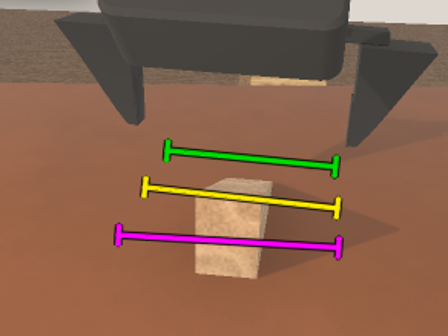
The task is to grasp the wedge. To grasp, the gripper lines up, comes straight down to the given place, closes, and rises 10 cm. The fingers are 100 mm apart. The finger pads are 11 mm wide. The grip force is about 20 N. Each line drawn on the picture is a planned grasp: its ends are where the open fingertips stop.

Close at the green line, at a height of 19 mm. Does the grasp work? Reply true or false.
false
